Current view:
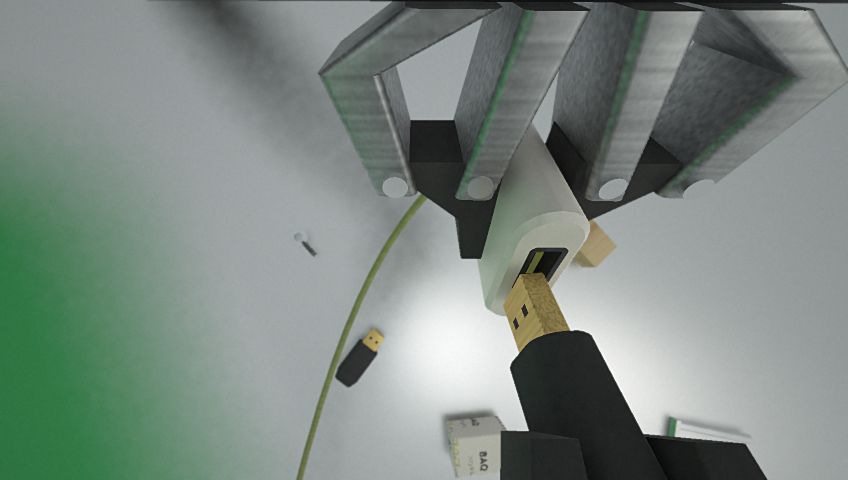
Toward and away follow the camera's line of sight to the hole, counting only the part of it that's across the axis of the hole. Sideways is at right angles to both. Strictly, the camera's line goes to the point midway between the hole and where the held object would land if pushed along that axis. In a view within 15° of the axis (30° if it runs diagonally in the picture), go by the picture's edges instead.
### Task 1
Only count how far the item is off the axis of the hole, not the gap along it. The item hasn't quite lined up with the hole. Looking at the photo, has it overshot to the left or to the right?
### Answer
It has overshot to the left.
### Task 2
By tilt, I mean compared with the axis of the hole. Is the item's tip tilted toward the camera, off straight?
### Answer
Yes.
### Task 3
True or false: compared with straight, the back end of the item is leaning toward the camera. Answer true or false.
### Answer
false
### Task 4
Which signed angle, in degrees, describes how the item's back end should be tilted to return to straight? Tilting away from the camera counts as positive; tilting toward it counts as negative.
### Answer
-3.1°
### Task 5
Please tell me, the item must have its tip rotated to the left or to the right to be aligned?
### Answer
To the right.
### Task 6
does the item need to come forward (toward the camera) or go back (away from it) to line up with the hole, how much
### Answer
forward, 2 mm
